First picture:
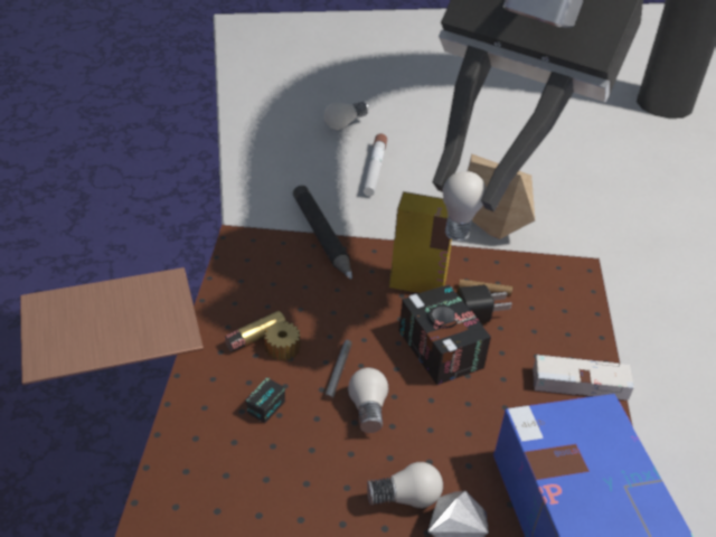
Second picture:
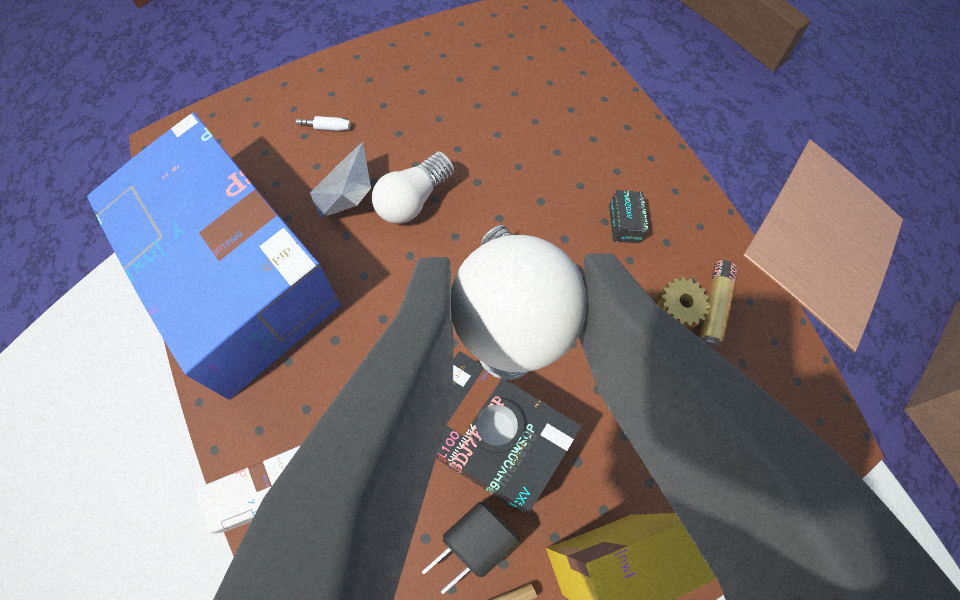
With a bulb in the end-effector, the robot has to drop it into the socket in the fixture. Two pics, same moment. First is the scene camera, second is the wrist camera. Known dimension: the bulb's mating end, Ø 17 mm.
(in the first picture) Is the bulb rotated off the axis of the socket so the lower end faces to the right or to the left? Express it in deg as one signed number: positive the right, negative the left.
-1

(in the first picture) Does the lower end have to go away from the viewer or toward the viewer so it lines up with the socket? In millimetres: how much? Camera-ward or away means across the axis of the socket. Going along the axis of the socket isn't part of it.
Away, 7 mm
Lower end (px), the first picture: (457, 233)
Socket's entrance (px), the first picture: (444, 314)
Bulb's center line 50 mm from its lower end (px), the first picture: (467, 176)
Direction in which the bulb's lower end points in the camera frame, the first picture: [-0.06, 0.74, 0.67]
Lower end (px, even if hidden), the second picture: (507, 351)
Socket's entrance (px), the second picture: (496, 425)
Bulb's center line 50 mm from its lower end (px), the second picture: (524, 275)
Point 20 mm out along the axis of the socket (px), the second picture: (500, 417)
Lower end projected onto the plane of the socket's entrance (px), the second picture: (490, 410)
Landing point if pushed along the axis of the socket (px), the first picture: (443, 321)

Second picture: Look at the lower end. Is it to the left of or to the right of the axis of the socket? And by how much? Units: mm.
Left, 3 mm
